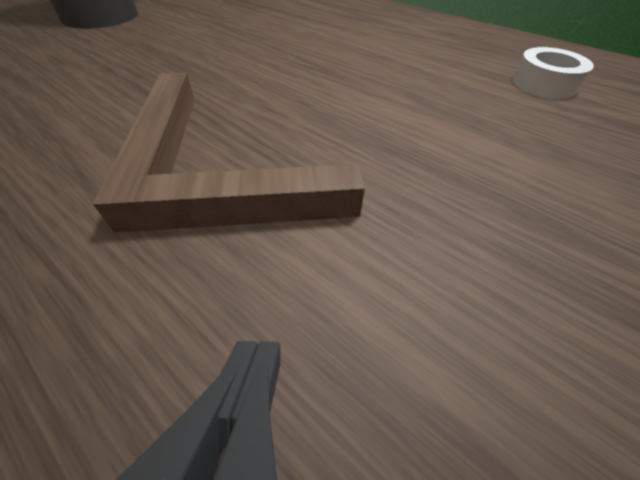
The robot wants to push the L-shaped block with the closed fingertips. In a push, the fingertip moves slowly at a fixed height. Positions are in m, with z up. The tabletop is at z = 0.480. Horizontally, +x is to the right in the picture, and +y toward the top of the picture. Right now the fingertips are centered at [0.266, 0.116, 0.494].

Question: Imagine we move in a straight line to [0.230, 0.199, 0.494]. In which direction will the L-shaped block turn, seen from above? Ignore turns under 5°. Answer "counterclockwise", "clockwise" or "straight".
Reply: straight
